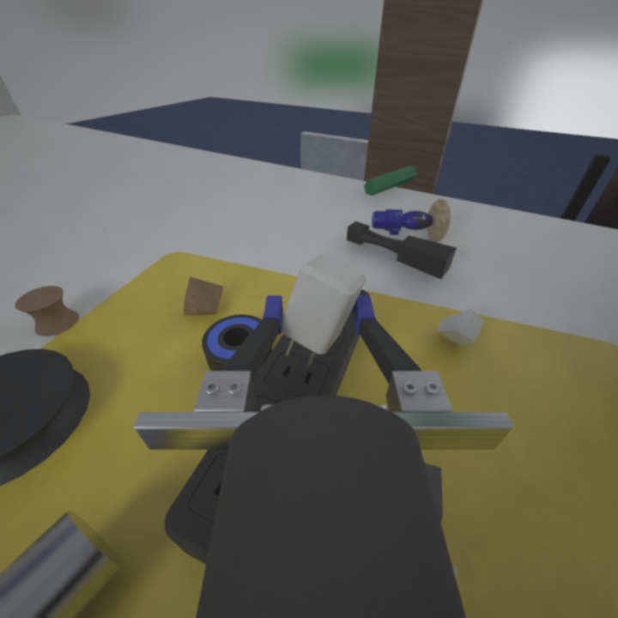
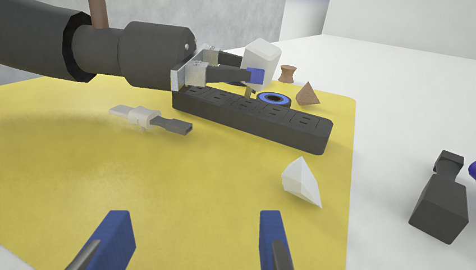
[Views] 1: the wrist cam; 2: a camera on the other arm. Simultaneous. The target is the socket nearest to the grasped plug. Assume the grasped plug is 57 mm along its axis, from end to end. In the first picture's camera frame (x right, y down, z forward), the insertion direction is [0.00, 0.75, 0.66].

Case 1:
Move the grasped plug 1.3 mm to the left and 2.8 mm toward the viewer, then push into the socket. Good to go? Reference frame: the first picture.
Not yet. Tilt the grasped plug's top 19° to the left and 7° toward the viewer, pivoting on its tip. Twist it 5° anticlockwise, as seen from its top. Then make that move, and slide it straight in.

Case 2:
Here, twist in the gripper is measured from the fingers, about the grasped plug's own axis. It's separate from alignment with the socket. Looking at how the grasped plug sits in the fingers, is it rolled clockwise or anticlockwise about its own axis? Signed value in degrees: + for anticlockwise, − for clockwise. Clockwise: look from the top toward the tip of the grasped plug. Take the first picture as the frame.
-25
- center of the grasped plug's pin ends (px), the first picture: (299, 358)
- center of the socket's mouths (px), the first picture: (297, 374)
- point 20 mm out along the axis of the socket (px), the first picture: (296, 350)
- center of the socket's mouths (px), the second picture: (245, 103)
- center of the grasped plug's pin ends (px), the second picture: (249, 95)
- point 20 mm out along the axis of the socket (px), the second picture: (248, 85)
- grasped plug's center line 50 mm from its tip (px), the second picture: (262, 53)
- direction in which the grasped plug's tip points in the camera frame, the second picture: [-0.20, 0.64, 0.74]
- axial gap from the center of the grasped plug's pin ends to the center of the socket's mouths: 10.2 mm
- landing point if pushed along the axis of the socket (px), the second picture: (248, 104)
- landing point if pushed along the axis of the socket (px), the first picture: (299, 370)

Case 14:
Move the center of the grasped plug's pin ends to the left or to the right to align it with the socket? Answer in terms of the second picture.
left

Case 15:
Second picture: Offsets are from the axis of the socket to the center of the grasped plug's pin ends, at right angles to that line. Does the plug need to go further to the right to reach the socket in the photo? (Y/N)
N

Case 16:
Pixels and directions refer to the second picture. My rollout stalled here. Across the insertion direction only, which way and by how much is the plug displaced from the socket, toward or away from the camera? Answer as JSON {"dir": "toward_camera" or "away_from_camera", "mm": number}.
{"dir": "toward_camera", "mm": 1.1}
